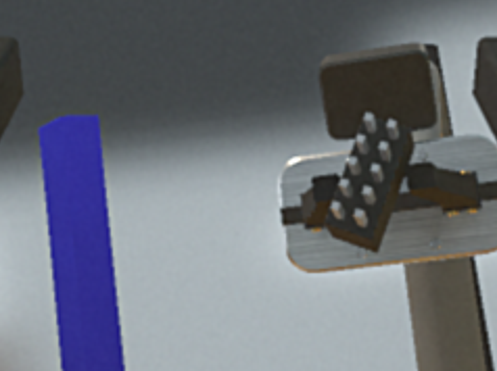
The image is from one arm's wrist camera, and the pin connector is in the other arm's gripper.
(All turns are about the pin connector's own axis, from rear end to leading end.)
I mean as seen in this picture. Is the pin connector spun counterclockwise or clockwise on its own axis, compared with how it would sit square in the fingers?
Clockwise
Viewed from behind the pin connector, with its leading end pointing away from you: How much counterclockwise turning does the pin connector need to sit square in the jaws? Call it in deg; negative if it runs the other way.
-26.2
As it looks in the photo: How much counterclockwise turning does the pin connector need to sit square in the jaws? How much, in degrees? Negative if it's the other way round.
26.2
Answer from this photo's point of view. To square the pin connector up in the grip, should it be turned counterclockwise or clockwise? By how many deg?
26.2° counterclockwise
